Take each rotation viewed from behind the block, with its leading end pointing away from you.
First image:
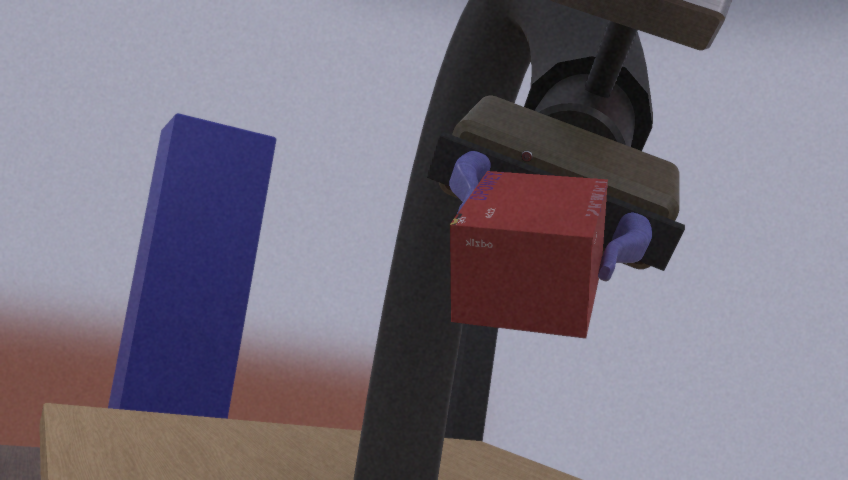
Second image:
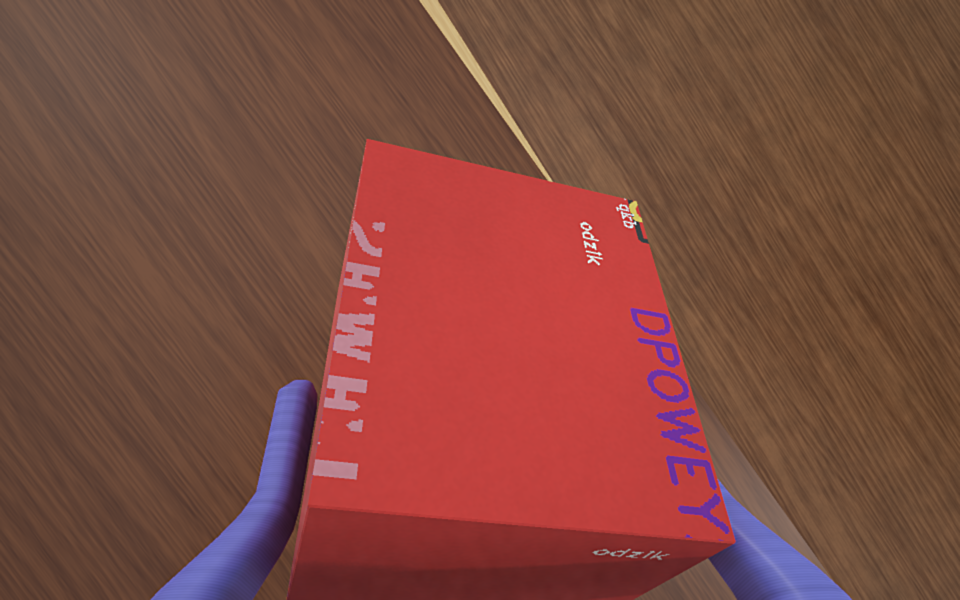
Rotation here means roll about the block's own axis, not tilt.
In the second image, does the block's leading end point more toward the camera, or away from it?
away
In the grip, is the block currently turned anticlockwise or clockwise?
clockwise
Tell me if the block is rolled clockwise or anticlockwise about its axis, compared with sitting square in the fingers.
clockwise
